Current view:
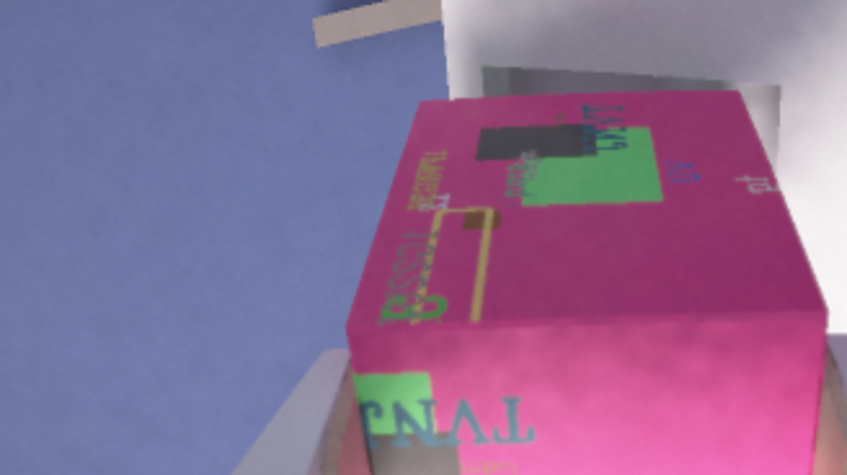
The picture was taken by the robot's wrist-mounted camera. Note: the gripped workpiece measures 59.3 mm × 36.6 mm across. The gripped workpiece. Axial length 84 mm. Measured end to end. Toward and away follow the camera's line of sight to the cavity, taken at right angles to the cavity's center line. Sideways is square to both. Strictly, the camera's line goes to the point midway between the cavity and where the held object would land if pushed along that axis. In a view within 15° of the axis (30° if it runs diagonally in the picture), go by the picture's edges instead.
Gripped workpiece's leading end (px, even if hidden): (582, 181)
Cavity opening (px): (628, 160)
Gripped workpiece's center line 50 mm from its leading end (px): (587, 310)
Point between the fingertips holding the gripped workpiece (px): (589, 387)
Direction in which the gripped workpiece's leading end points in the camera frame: [0.01, -0.57, 0.82]
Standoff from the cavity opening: 14.7 mm
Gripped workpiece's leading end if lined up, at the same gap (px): (611, 190)
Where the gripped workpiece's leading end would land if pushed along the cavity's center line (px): (601, 152)

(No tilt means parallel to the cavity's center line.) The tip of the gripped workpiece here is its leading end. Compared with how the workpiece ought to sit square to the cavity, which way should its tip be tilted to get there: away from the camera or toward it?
Toward it

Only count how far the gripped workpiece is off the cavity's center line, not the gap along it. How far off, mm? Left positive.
5.7 mm

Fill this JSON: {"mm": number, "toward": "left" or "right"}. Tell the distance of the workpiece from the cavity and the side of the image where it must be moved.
{"mm": 5.7, "toward": "right"}

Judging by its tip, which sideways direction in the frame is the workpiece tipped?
Left
